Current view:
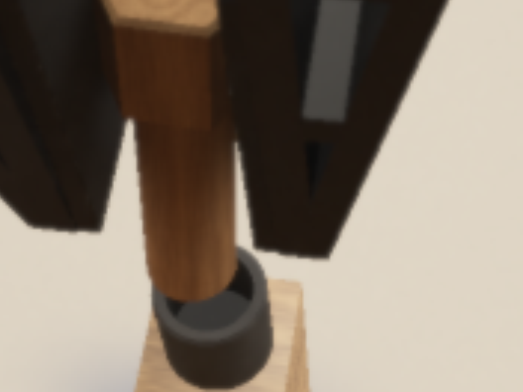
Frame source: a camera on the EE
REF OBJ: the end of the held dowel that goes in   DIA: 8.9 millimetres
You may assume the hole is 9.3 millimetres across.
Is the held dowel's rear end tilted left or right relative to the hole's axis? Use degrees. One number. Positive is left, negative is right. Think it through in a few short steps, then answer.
Tip at (191, 267)
30 mm back along its center line: (182, 73)
If it were straight, that would be at (156, 105)
The difference has a component of 31.8 px right
At about 12.12 px/mm, that's 31.8 / 12.12 = 2.6 mm
Its rear end leans asin(2.6 / 30) = 5° that way, so its tip points left
Answer: -5

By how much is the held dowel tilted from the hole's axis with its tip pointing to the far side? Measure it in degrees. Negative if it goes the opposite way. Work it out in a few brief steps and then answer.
Tip at (191, 267)
30 mm back along its center line: (182, 73)
If it were straight, that would be at (156, 105)
The difference has a component of 26.9 px to the far side
At about 10.0 px/mm, that's 26.9 / 10.0 = 2.7 mm
Its rear end leans asin(2.7 / 30) = 5° that way, so its tip points to the near side
Answer: -5

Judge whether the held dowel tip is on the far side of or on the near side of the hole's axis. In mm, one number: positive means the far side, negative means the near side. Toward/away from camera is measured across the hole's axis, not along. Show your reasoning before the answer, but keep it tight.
Tip at (191, 267), hole at (209, 289)
Gap along the axis ≈ 5.9 mm
Pushed straight in, it lands at (197, 292)
Its miss has a component of 0.5 px to the near side
Scale that way ≈ 8.74 px/mm
Offset = 0.5 / 8.74 = 0.1 mm
Answer: -0.1
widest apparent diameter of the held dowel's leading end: 73 px
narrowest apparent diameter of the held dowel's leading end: 61 px
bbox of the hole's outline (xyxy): [164, 249, 253, 331]
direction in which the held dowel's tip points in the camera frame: [-0.04, 0.62, 0.79]
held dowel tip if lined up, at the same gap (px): (203, 264)
